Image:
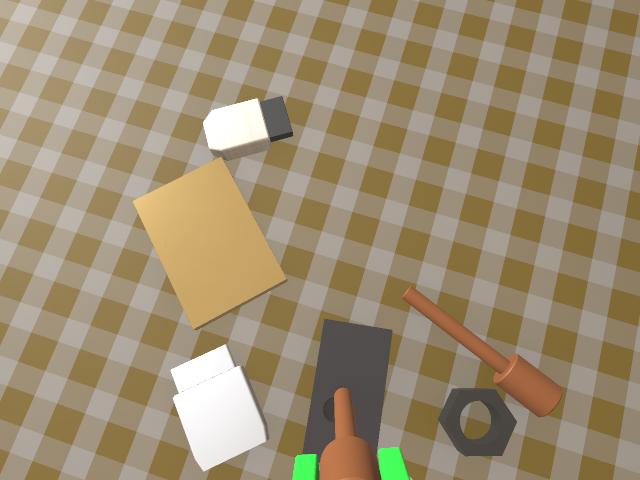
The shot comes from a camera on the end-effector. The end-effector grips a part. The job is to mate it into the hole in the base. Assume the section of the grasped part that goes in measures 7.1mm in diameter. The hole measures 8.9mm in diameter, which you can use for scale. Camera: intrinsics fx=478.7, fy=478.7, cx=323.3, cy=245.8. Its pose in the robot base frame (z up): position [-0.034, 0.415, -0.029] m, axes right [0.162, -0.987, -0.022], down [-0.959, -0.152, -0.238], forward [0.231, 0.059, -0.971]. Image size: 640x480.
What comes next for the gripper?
Tilt the part's tail end 16.3° toward the top of the picture, pivoting on its leading end. Move the part 3 mm left and 5 mm toward the bottom of the picture. Then guide it straight in.
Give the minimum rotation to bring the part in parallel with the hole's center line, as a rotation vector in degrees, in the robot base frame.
[-3, 16, 0]
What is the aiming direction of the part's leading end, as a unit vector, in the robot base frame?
[0.27, 0.06, -0.96]
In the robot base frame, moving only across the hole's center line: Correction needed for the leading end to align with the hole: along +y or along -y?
+y
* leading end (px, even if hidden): [343, 396]
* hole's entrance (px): [335, 410]
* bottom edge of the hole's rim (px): [335, 422]
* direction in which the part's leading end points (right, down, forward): [0.01, -0.04, 1.00]
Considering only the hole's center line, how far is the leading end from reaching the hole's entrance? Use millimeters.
Unclear from nearly end-on: about 0 to 7 mm. A side view would settle it.
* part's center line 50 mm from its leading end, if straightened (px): [346, 407]
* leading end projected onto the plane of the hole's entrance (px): [343, 396]
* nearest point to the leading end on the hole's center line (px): [335, 410]
